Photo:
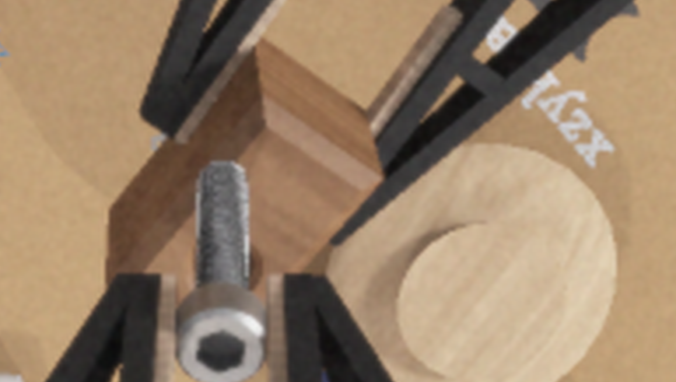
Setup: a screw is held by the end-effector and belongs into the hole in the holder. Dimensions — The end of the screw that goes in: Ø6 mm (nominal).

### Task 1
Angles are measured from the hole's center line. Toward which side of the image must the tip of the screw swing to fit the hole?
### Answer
Left

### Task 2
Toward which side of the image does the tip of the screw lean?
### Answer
Right

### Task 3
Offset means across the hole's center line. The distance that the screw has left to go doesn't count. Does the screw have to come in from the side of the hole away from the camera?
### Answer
No

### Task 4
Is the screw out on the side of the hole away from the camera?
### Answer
No
